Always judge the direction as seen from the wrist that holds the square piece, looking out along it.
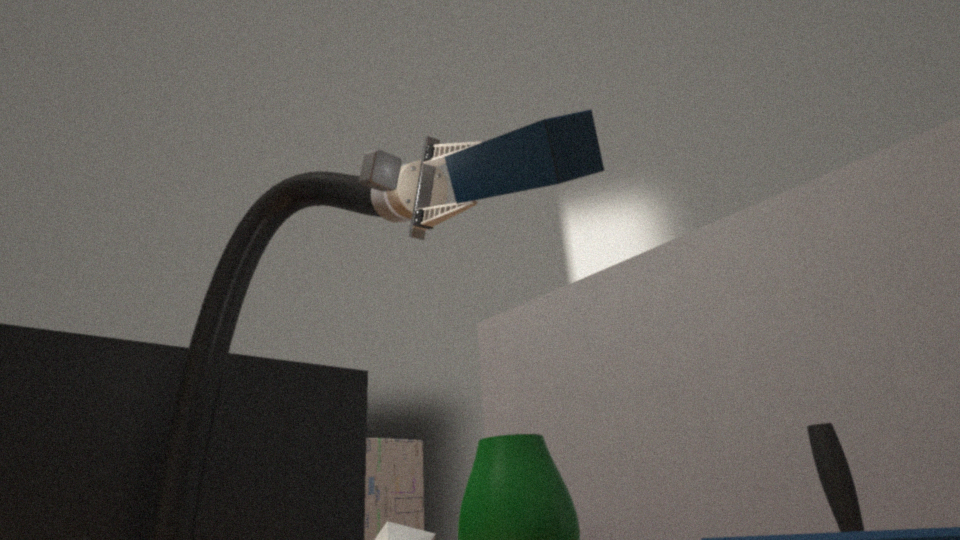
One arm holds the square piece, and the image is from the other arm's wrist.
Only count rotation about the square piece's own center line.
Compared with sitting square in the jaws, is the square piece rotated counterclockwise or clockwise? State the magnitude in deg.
27° clockwise
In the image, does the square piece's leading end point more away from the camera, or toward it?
toward
